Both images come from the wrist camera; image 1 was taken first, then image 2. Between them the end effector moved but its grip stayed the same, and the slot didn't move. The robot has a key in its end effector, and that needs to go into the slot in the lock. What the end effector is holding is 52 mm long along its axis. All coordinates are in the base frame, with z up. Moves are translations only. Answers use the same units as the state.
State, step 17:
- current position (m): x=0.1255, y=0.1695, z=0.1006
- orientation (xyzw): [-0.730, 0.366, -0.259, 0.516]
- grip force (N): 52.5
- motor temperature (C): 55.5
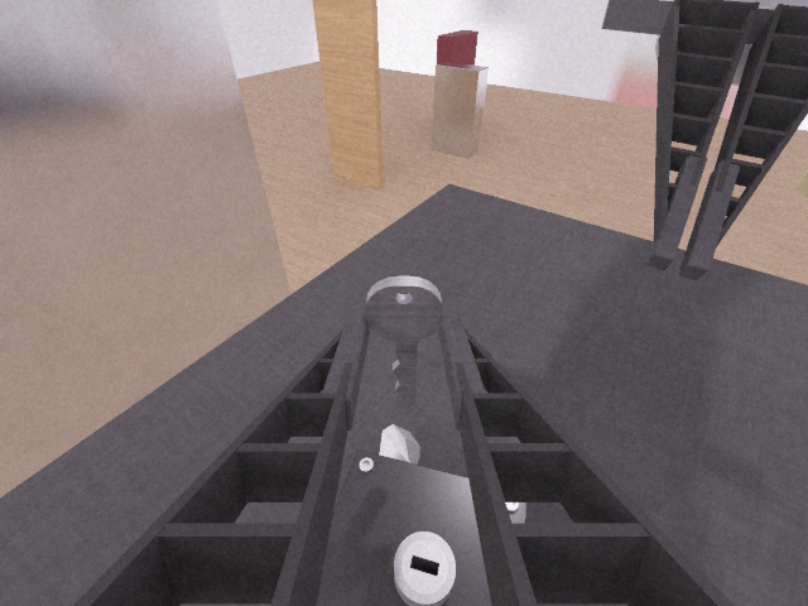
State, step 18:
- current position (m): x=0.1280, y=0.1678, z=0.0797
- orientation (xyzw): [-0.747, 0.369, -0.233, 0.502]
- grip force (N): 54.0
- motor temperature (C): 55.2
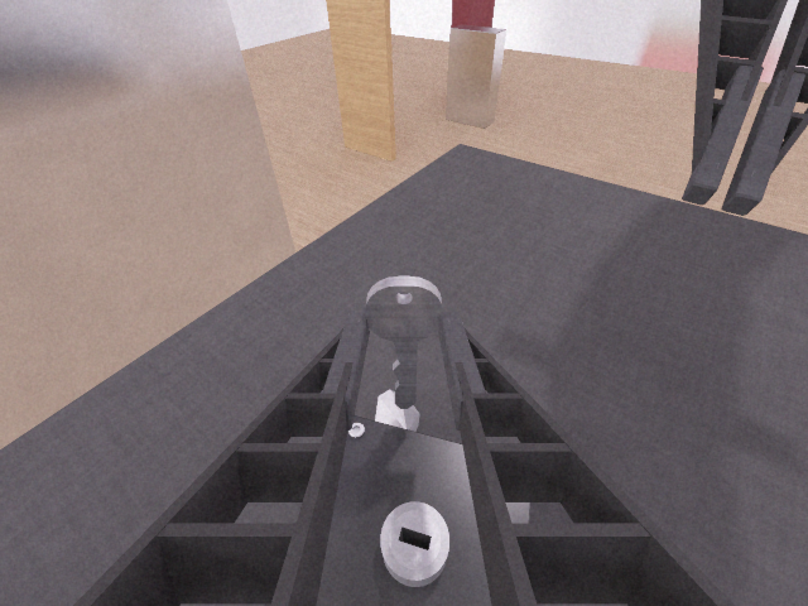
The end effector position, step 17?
x=0.1255, y=0.1695, z=0.1006
